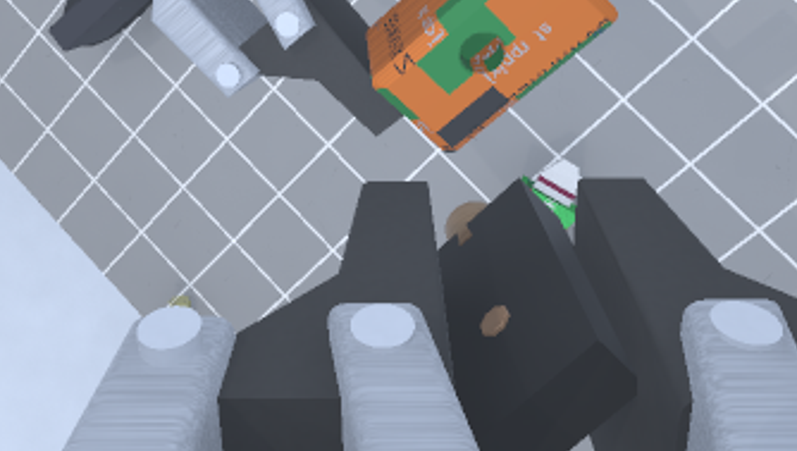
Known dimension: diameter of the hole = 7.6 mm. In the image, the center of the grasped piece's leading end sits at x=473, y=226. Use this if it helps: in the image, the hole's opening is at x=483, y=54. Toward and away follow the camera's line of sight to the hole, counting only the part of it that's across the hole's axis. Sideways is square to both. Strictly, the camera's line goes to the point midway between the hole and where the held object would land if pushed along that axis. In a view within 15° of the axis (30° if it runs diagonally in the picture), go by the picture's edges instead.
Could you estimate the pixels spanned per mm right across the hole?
6.0
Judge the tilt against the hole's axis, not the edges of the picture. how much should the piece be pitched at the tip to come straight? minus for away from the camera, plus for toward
+10°
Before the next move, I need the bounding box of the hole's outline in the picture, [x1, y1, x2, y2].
[460, 34, 505, 74]
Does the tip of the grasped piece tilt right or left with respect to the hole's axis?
Left
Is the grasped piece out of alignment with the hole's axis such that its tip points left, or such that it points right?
Left
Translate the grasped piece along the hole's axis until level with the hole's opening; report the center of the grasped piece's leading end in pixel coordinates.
x=429, y=68
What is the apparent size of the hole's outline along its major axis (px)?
45
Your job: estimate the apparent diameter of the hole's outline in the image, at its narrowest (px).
40
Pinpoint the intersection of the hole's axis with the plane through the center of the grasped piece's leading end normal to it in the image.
x=549, y=208
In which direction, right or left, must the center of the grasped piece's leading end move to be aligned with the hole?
Right
